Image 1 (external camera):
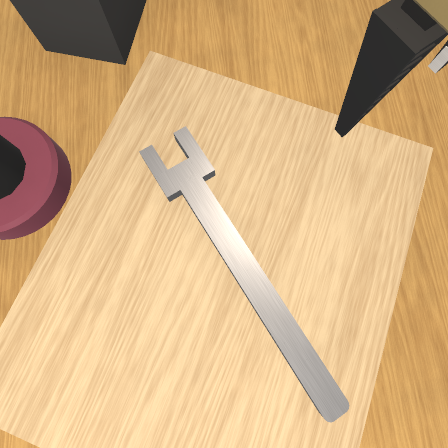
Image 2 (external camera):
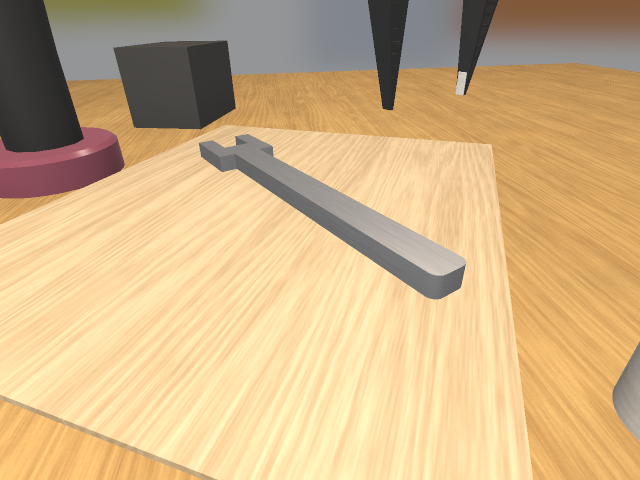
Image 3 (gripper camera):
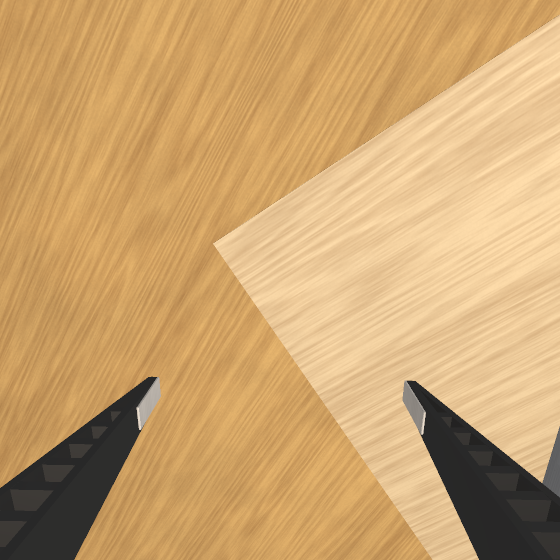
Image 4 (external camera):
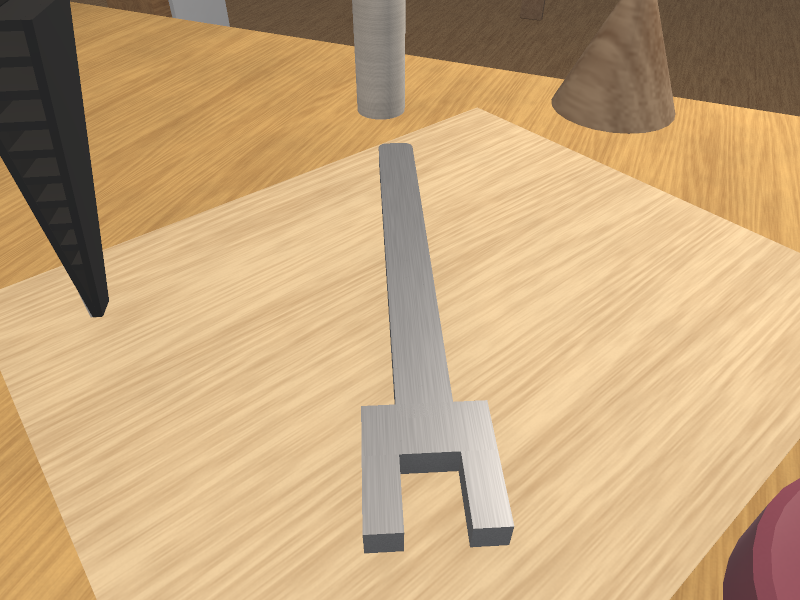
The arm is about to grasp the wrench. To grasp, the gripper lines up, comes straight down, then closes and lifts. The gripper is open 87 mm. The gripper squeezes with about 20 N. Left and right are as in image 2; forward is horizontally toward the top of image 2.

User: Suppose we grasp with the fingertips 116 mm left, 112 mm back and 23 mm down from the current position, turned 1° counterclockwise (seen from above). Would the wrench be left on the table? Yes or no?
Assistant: No
